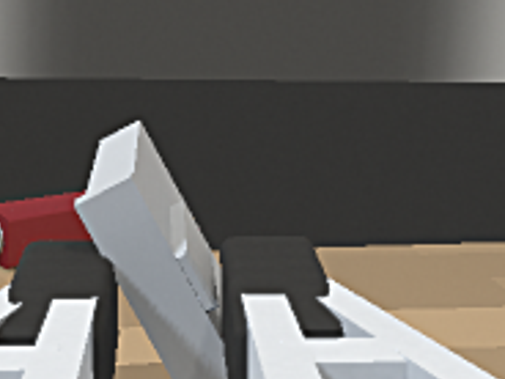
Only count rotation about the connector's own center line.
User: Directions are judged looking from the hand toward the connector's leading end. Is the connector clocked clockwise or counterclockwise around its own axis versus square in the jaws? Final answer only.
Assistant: Counterclockwise
